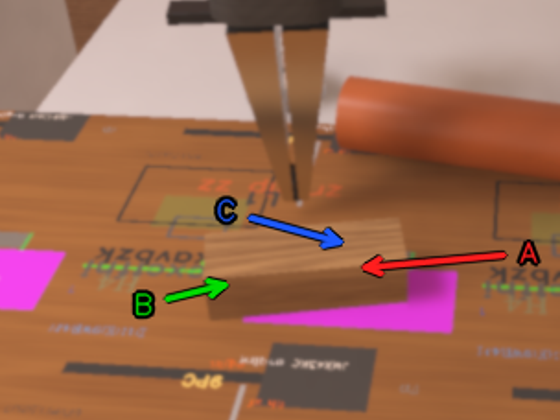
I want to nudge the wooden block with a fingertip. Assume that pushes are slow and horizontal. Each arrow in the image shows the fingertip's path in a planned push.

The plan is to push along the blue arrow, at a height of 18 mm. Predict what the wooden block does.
It slides, and turns clockwise by about 10° (seen from above).
